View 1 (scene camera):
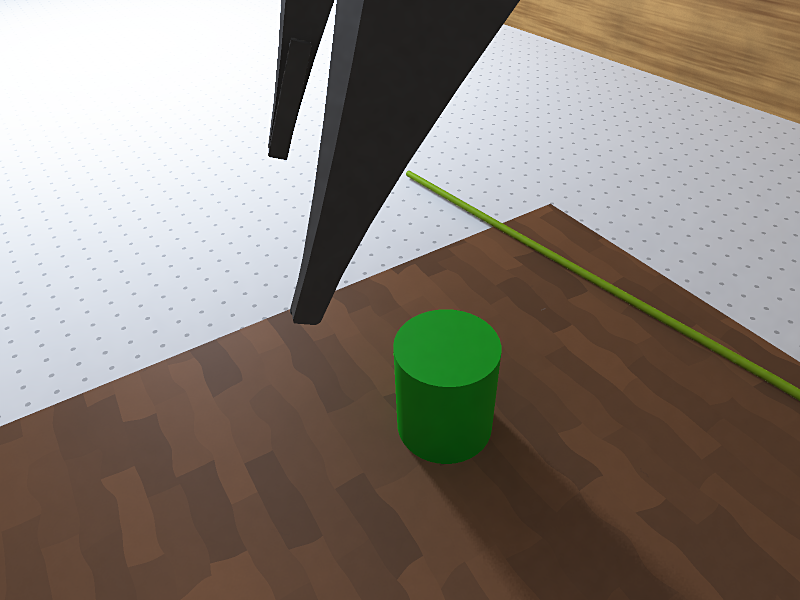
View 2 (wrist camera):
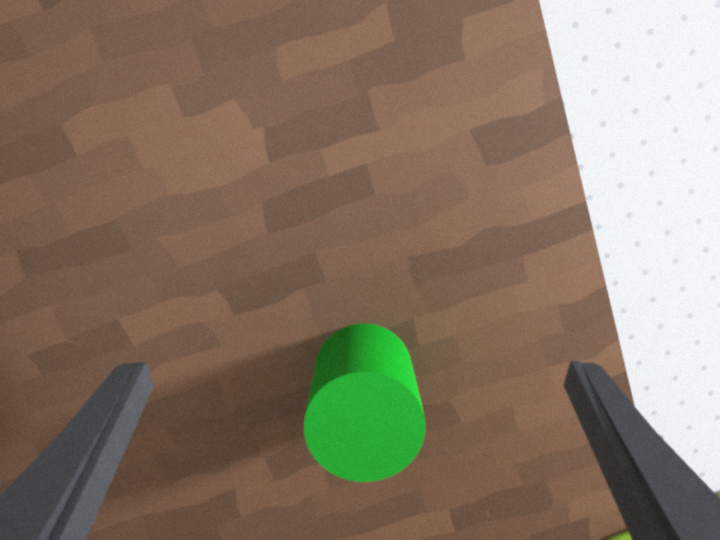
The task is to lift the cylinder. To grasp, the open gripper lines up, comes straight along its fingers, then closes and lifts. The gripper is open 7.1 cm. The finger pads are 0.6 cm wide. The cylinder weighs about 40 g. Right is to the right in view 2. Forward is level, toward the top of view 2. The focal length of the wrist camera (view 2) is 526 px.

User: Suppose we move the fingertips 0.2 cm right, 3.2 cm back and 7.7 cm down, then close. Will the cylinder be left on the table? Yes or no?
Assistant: No

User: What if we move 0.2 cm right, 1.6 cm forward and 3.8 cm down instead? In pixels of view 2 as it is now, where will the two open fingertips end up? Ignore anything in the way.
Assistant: (217, 243) and (519, 242)

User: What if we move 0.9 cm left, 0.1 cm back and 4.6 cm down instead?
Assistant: (185, 301) and (462, 301)
